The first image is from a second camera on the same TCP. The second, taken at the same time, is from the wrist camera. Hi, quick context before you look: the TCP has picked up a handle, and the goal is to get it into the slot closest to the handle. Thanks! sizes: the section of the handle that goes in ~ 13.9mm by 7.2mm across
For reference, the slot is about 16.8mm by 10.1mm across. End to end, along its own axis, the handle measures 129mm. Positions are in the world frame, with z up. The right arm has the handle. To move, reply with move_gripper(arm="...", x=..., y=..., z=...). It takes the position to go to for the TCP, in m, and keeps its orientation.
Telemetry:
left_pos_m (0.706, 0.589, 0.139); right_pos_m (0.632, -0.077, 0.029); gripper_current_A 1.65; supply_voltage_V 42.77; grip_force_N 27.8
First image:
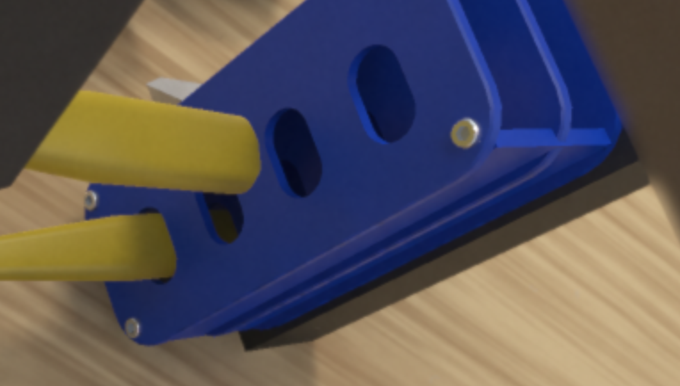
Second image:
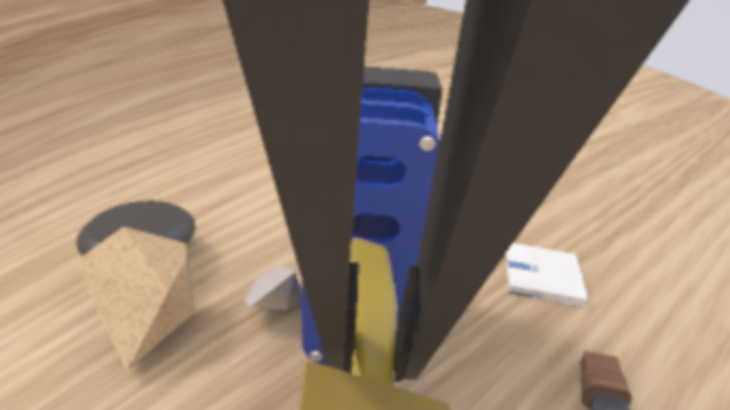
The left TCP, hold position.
move_gripper(arm="left", x=0.706, y=0.589, z=0.139)
